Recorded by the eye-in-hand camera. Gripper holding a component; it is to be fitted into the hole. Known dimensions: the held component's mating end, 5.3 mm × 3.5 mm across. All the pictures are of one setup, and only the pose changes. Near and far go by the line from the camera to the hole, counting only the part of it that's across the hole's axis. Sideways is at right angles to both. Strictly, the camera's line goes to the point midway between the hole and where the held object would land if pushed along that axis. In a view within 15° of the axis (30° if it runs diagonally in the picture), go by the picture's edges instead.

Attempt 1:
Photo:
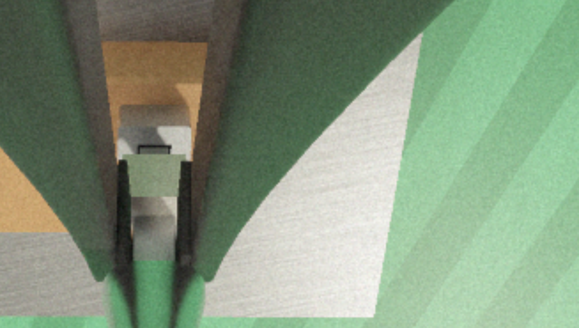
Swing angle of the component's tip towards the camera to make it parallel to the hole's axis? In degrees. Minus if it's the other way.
0
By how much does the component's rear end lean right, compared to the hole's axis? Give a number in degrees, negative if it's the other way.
0
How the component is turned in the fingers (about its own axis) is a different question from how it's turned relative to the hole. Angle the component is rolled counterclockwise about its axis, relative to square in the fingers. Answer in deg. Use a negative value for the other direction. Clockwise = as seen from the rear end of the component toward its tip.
0
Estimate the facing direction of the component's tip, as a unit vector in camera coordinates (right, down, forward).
[0.00, -0.56, 0.83]
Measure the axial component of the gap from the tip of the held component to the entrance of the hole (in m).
0.000

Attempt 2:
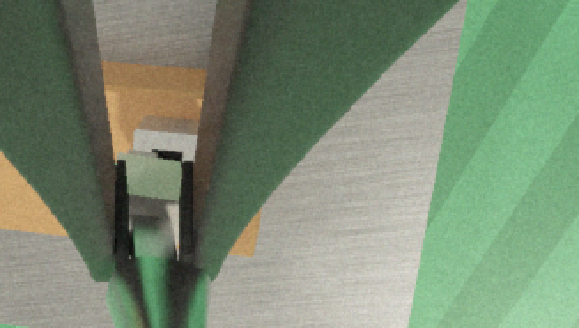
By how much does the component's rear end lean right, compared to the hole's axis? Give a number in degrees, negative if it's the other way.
16
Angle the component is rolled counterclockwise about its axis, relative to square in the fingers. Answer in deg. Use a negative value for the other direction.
-12
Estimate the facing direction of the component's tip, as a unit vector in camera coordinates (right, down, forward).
[-0.07, -0.54, 0.84]
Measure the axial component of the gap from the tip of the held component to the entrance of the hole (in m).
0.009
